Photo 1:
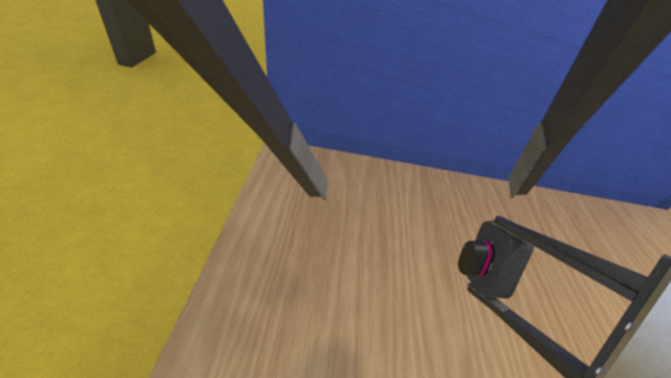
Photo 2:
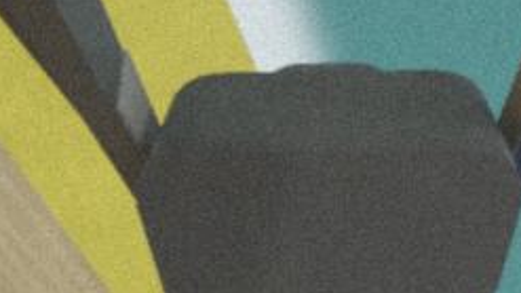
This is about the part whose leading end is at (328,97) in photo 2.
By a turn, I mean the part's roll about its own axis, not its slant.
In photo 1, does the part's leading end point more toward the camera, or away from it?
toward

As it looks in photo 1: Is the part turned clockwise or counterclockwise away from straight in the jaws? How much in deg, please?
0 deg
